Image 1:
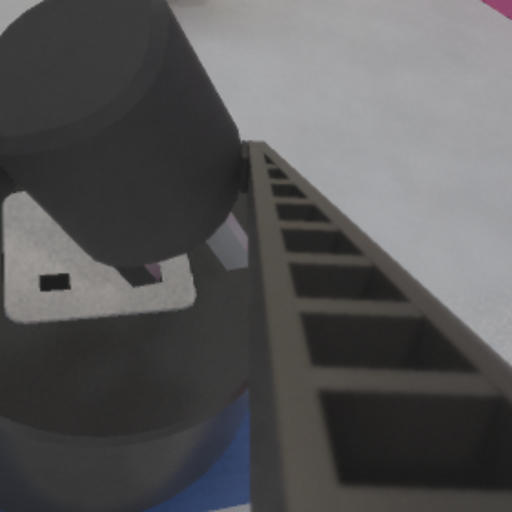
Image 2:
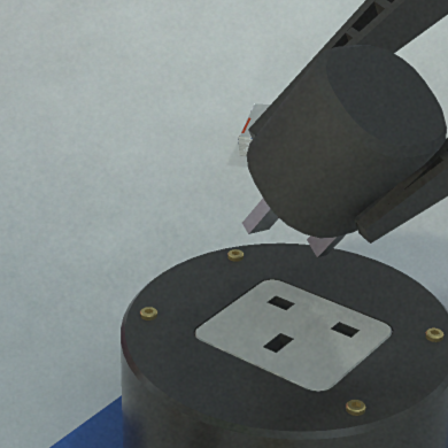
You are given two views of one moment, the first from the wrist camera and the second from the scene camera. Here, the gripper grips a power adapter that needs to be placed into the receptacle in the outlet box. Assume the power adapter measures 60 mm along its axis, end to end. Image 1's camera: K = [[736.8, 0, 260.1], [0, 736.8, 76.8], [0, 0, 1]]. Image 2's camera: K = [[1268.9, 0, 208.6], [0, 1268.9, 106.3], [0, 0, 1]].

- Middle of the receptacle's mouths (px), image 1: (98, 247)
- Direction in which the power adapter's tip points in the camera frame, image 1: [0.32, 0.65, 0.69]
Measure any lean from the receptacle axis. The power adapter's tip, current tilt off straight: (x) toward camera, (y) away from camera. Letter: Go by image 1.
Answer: y
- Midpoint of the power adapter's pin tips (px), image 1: (196, 231)
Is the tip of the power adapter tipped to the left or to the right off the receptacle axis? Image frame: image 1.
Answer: Right
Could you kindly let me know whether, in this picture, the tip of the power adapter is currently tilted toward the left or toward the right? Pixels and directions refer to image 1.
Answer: The tip is tilted toward the right.
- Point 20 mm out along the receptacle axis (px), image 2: (296, 269)
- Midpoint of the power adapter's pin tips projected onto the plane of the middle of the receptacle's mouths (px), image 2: (271, 287)
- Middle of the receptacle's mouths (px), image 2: (293, 330)
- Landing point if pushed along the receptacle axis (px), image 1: (178, 290)
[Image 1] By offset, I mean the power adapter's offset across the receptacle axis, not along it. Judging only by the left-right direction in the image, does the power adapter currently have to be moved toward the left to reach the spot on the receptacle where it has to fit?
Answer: Yes
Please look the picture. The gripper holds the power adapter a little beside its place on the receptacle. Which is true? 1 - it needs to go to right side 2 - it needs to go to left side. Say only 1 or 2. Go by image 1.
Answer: 2
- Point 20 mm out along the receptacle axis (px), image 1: (108, 192)
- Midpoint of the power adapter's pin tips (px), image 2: (273, 222)
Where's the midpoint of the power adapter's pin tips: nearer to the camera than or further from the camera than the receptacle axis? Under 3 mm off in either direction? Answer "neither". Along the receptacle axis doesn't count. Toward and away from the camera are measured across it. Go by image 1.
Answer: Nearer
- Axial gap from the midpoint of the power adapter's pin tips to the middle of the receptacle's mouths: 22.0 mm
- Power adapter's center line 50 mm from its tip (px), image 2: (365, 117)
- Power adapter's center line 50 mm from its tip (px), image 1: (91, 90)
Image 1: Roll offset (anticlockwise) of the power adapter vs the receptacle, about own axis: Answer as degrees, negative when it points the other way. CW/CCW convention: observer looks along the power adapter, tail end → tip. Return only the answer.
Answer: -15
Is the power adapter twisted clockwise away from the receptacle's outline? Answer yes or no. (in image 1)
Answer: Yes
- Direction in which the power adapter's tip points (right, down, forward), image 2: [-0.45, 0.61, 0.65]
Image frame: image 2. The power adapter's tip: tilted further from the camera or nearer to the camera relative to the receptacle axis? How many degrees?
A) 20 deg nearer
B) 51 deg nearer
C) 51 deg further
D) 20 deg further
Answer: D
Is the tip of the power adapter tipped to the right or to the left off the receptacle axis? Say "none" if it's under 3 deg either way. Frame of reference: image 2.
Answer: Left
